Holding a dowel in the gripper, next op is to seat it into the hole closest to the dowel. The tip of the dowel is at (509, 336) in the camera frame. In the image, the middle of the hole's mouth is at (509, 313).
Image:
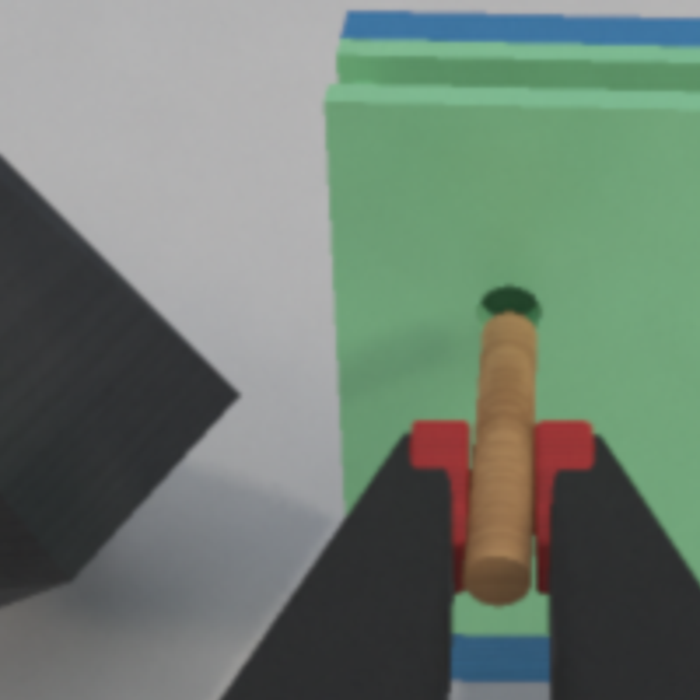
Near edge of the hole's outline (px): (509, 286)
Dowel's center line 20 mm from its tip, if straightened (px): (508, 446)
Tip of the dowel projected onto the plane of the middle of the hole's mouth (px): (509, 307)
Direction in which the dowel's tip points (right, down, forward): [0.03, -0.54, 0.84]
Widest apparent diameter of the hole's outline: 63 px
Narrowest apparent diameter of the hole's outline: 52 px
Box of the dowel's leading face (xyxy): [481, 313, 536, 359]
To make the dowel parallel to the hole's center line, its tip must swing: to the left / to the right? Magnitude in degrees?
Left, 1°
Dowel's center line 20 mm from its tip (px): (504, 446)
